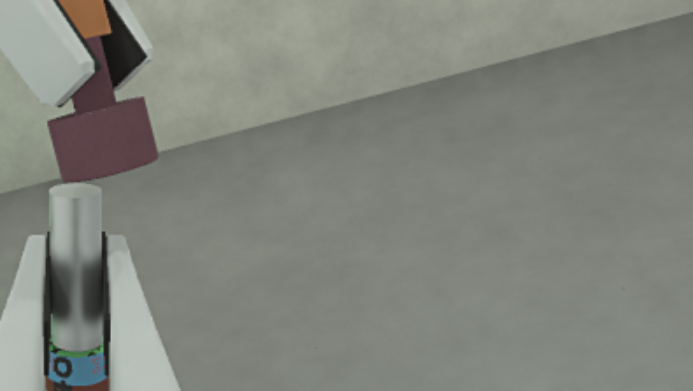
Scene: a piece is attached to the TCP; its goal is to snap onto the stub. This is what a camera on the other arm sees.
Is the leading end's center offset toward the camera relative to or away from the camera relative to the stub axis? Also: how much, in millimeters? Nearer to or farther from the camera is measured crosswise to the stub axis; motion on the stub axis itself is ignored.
toward, 4.0 mm
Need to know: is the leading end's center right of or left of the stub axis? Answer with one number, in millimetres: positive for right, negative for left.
7.0
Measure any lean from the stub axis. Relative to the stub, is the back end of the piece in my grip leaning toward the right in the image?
No
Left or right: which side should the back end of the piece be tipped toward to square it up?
Right
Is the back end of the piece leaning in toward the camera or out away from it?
away
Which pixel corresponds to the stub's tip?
(75,190)
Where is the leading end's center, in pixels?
(110,169)
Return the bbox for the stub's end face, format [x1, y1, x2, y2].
[49, 183, 101, 197]
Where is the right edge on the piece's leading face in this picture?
(159,157)
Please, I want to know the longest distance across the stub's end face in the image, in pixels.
53 px
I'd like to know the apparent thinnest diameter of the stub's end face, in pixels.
15 px
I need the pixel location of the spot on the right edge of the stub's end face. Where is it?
(101,190)
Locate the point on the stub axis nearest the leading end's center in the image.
(74,164)
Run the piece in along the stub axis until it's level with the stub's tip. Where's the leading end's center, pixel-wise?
(110,195)
